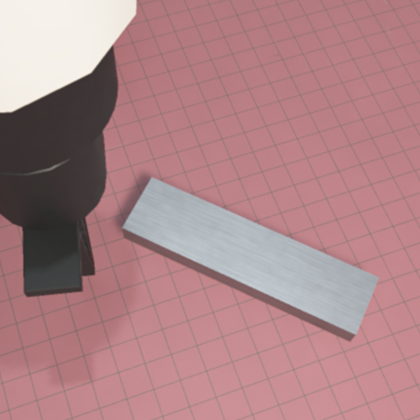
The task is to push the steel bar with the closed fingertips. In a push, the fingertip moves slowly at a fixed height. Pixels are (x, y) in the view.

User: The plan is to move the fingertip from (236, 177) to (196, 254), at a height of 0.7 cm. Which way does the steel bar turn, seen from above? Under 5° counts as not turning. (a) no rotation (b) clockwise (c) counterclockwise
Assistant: c
